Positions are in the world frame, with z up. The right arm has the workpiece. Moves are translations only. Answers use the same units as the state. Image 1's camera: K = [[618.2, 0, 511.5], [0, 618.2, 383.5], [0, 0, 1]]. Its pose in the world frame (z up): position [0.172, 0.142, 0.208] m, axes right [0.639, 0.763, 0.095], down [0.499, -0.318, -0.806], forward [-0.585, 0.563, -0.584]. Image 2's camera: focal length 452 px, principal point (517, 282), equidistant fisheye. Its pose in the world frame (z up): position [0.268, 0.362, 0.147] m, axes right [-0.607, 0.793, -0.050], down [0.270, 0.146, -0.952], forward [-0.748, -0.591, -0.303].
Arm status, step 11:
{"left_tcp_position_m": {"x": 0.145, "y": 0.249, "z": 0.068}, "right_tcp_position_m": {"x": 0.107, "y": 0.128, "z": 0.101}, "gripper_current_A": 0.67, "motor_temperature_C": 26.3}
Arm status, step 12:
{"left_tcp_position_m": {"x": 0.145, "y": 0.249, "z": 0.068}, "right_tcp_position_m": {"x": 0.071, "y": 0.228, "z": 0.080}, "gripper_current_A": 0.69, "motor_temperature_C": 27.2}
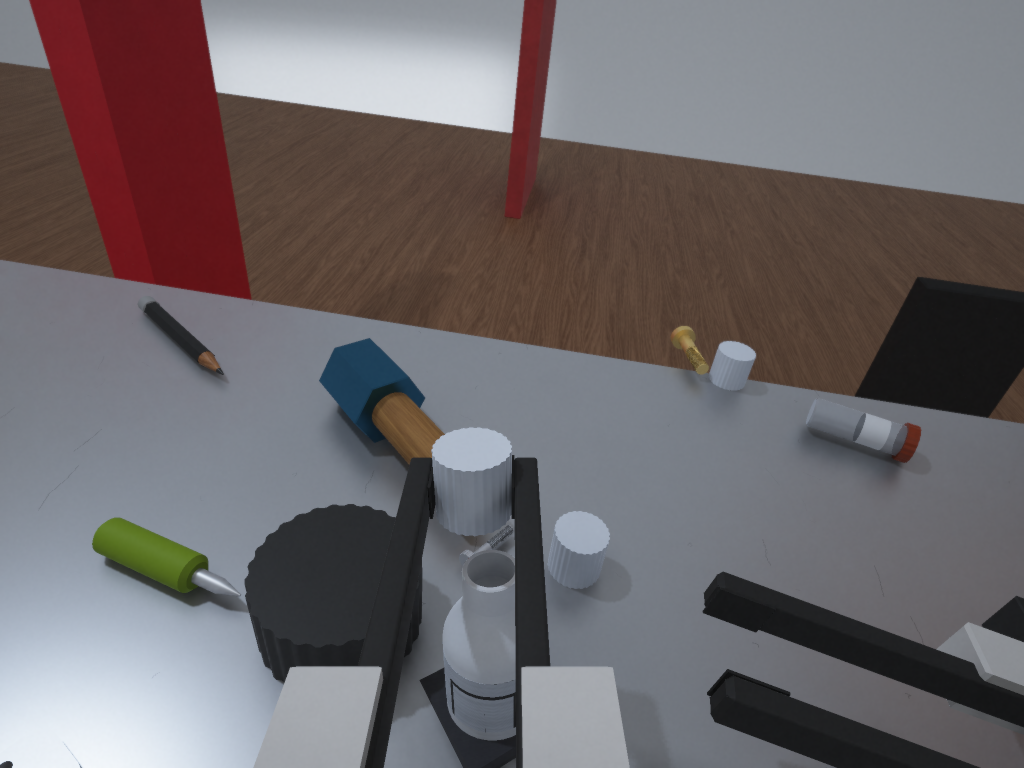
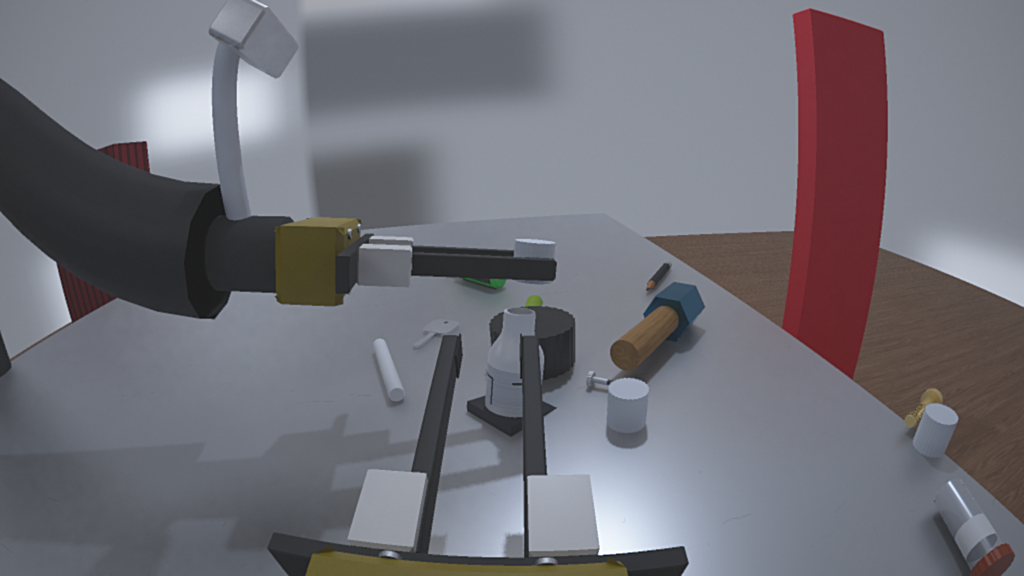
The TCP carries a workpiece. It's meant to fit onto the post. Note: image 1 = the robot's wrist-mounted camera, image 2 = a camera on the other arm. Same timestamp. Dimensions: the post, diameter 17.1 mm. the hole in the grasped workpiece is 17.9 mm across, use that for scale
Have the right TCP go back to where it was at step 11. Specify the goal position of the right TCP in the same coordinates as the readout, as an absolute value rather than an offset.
{"x": 0.107, "y": 0.128, "z": 0.101}
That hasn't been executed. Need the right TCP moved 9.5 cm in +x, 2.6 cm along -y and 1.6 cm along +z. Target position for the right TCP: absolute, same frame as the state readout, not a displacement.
{"x": 0.166, "y": 0.202, "z": 0.096}
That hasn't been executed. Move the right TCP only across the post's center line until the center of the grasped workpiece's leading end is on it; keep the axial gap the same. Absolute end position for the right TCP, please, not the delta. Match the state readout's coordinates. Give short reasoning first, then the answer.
Now at {"x": 0.071, "y": 0.228, "z": 0.080}
Move by {"x": 0.008, "y": -0.001, "z": 0.001}
x: 0.071 + 0.008 = 0.079
y: 0.228 - 0.001 = 0.227
z: 0.080 + 0.001 = 0.081
Answer: {"x": 0.079, "y": 0.227, "z": 0.081}
